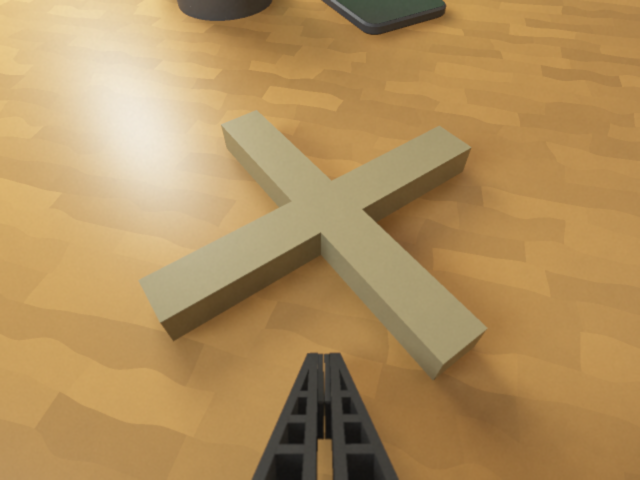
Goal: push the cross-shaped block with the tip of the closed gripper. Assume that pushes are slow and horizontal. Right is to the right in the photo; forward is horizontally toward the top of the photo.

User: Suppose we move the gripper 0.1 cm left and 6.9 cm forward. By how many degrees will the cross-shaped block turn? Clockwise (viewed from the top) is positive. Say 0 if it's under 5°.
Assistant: 0

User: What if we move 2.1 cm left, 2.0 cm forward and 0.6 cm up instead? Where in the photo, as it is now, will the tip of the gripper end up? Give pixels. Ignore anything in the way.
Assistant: [267, 308]

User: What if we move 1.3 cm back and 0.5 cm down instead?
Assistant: [324, 413]

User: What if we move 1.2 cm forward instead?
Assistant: [323, 337]
